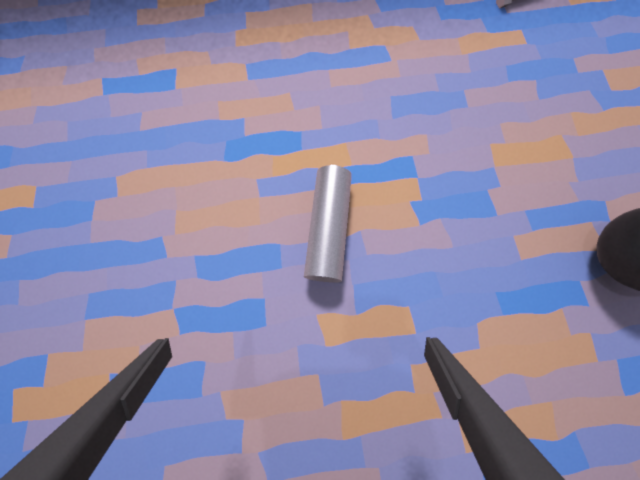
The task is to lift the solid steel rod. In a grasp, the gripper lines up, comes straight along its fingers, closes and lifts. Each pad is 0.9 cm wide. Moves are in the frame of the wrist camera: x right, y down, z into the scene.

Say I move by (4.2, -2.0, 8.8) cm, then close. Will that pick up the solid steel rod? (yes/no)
yes

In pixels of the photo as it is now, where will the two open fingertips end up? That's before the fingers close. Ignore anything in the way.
(293, 273) and (442, 272)

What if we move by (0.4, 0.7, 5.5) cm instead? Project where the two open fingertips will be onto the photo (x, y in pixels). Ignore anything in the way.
(224, 327) and (399, 326)

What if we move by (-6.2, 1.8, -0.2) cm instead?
(10, 394) and (267, 393)

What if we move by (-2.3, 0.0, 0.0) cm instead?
(113, 347) and (366, 346)
